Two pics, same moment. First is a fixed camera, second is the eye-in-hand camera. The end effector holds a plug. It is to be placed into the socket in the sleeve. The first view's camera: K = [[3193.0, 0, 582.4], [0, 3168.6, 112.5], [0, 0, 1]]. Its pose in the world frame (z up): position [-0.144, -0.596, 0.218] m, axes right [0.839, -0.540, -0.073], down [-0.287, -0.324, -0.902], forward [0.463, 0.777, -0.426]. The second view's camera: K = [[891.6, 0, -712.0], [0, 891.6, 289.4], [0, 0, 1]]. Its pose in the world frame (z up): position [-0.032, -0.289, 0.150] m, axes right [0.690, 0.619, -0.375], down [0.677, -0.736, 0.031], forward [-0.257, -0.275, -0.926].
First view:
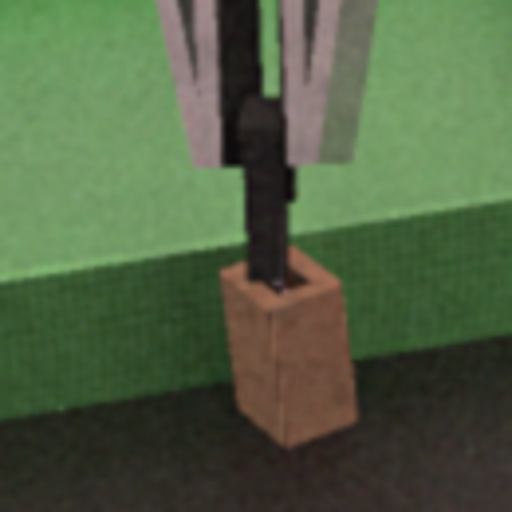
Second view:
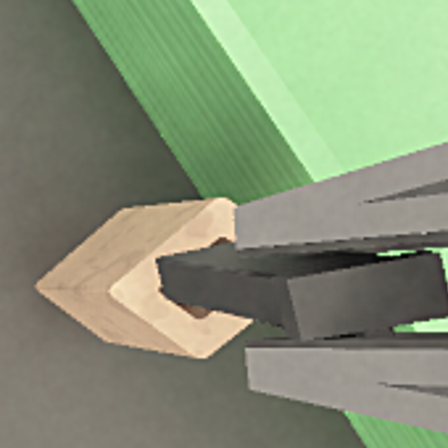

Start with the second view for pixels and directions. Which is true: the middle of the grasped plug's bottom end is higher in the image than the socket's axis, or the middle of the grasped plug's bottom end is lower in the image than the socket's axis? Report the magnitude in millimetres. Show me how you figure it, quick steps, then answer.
Tip at (205, 270), socket at (211, 278)
Gap along the axis ≈ 1.8 mm
Pushed straight in, it lands at (195, 270)
Its miss has a component of 8.2 px up in the image
Scale that way ≈ 9.12 px/mm
Offset = 8.2 / 9.12 = 0.9 mm
So: 0.9 mm higher

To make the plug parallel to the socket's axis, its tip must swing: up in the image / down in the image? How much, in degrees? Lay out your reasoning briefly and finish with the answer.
Tip at (205, 270)
20 mm back along its center line: (338, 292)
If it were straight, that would be at (337, 272)
The difference has a component of 19.9 px down in the image
At about 11.45 px/mm, that's 19.9 / 11.45 = 1.7 mm
Its tail end leans asin(1.7 / 20) = 5° that way, so its tip points up in the image
So: 5° down

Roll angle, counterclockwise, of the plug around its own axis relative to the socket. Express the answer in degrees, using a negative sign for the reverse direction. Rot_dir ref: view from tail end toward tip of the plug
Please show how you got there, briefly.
Across its tip, its midline runs from (199, 247) to (210, 292)
Matched to the socket, that would run from (184, 254) to (226, 285)
So it's rolled about 34° clockwise
So: -34

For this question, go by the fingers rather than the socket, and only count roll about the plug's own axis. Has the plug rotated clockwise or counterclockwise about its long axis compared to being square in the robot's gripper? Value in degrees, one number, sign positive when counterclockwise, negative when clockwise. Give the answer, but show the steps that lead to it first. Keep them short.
Across its tip, its midline runs from (199, 247) to (210, 292)
Square in the fingers, that would run from (205, 247) to (205, 293)
So it's rolled about 11° counterclockwise
So: 11

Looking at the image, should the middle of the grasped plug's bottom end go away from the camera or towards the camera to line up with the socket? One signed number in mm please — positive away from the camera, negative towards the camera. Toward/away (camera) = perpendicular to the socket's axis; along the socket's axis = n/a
1.3

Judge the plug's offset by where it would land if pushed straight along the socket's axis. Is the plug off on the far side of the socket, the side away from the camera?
No
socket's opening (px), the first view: (280, 277)
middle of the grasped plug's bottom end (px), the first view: (268, 270)
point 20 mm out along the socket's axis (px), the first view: (262, 143)
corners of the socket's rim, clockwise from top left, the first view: (248, 272), (283, 260), (312, 283), (277, 295)
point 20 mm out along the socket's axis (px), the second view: (342, 283)
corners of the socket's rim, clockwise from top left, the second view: (155, 290), (222, 234), (268, 266), (200, 322)
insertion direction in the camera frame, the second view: [0.38, -0.03, 0.93]
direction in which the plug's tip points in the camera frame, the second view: [0.36, -0.12, 0.92]
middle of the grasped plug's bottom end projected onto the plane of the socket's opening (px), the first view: (270, 282)
